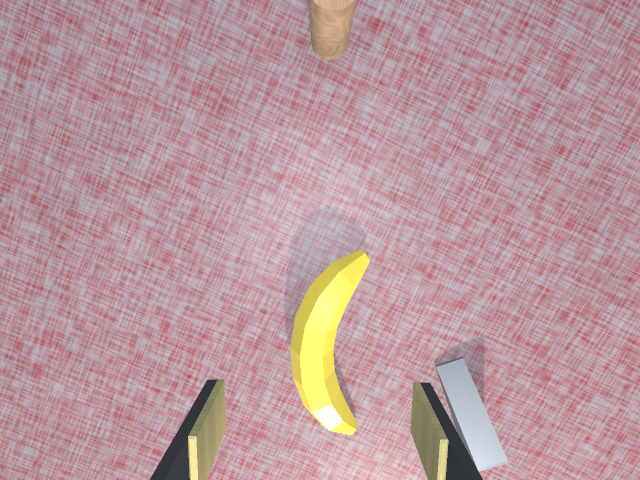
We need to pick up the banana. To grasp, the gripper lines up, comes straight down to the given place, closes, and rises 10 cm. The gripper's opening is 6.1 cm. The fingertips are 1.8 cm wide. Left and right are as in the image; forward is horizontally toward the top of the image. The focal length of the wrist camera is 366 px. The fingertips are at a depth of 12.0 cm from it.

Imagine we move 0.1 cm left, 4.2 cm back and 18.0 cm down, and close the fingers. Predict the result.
It's held firmly, and lifts cleanly.

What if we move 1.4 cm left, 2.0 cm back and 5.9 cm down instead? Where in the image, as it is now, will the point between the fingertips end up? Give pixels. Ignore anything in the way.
[290, 370]

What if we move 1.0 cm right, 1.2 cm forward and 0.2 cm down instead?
[349, 368]

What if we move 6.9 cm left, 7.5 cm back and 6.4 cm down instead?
[190, 460]

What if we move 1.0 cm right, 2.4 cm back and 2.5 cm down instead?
[343, 423]
